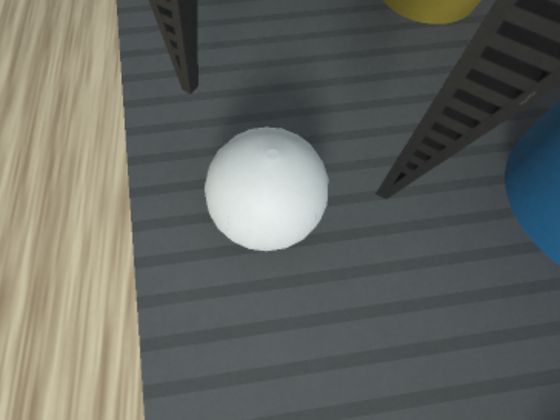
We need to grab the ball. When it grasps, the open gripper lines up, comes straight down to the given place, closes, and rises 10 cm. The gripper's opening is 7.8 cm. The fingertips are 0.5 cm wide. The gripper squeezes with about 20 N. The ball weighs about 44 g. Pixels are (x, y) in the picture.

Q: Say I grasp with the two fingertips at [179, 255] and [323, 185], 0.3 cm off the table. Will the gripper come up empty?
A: No
